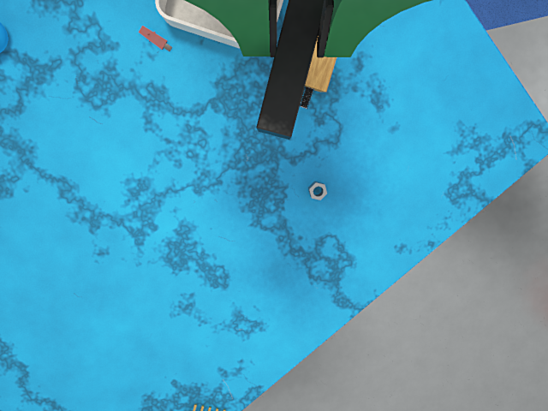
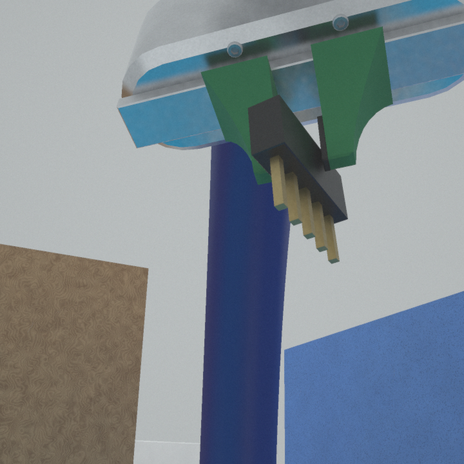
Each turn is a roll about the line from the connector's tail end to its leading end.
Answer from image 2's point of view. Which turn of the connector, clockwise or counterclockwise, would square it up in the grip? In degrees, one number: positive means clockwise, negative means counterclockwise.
14
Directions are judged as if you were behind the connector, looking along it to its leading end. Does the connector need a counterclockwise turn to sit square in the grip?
yes
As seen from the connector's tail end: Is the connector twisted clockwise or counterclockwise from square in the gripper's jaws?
clockwise
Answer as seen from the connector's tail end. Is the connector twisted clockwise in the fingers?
yes
